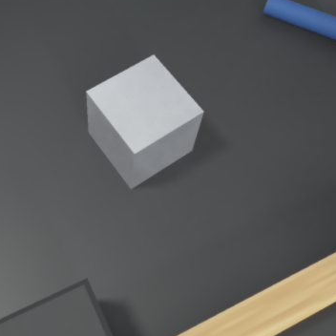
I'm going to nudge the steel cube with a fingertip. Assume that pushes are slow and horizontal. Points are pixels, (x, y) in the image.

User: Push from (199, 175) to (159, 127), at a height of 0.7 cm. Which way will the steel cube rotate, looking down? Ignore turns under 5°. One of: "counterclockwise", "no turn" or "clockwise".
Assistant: counterclockwise
